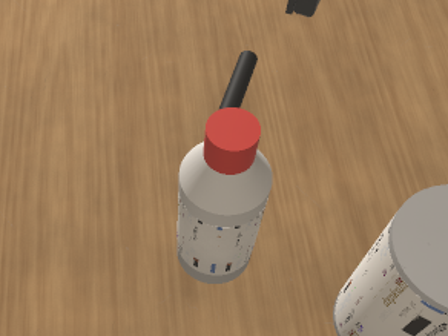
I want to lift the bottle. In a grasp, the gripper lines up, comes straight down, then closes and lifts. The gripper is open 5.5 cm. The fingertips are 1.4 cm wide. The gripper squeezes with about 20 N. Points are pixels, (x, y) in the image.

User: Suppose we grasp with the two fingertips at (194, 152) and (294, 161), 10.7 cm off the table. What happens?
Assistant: It's held firmly, and lifts cleanly.
